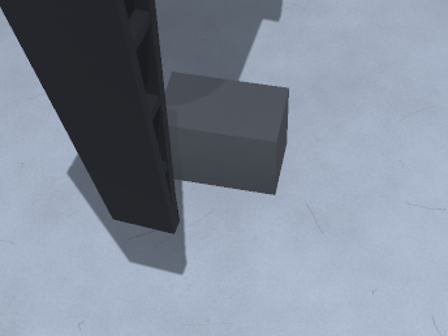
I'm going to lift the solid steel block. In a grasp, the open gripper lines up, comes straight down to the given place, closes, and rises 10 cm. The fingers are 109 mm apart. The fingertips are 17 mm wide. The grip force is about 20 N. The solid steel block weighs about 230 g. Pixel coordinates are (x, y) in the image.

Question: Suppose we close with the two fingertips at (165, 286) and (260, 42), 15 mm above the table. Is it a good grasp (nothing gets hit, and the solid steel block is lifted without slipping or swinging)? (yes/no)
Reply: yes
